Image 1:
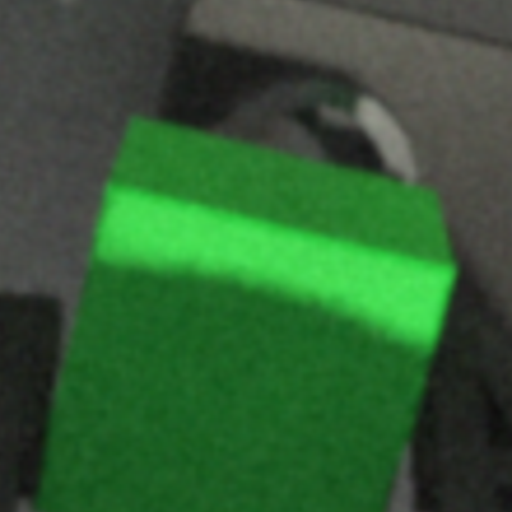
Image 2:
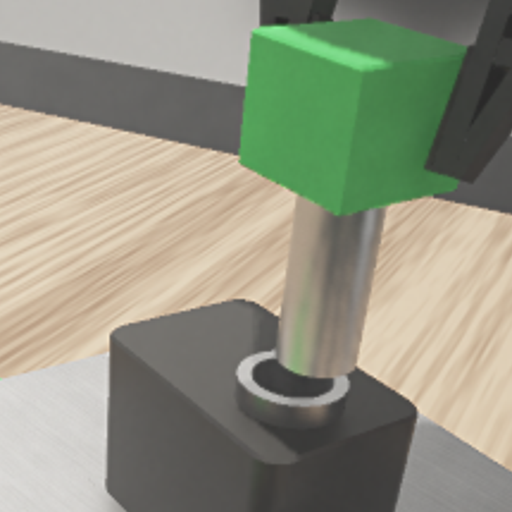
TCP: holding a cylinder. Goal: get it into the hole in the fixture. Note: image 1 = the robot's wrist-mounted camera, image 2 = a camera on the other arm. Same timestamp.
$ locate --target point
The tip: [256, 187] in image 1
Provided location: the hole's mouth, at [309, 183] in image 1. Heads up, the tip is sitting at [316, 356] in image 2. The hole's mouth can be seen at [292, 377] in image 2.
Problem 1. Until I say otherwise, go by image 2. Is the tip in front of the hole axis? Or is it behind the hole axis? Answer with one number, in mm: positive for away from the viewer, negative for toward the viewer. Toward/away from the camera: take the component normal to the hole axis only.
-4.2

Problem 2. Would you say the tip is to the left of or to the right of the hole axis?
Right

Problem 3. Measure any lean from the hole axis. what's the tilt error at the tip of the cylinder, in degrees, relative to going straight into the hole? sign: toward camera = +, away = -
-2°

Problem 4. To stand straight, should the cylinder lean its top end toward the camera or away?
away

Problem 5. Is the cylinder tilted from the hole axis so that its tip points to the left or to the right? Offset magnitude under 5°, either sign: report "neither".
neither

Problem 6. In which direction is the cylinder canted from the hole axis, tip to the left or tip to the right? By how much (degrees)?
0°

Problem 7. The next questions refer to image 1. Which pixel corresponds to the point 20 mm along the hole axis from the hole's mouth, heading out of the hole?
[314, 248]

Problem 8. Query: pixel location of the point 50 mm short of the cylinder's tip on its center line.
[240, 376]

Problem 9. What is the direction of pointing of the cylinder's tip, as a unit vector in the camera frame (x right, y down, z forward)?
[0.01, -0.15, 0.99]

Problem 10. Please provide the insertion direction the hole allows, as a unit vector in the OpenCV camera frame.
[0.00, -0.18, 0.98]

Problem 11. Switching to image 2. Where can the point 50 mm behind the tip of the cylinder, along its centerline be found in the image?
[364, 64]

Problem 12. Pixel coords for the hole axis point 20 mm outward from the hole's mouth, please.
[307, 277]

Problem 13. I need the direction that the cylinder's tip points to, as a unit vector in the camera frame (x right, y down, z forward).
[-0.05, 0.82, 0.57]

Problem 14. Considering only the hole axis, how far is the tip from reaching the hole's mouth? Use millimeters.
7.1 mm

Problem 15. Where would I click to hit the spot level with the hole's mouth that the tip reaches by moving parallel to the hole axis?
[310, 390]

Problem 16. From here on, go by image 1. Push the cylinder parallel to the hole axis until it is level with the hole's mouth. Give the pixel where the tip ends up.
[257, 166]

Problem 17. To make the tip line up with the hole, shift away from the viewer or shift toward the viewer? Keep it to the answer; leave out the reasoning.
Away

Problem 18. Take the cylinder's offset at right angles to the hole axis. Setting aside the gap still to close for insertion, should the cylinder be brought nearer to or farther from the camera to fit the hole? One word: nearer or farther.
farther

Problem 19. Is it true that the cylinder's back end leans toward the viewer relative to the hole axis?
Yes

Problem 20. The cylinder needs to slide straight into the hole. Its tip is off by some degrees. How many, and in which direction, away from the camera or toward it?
2 degrees, away from the camera.
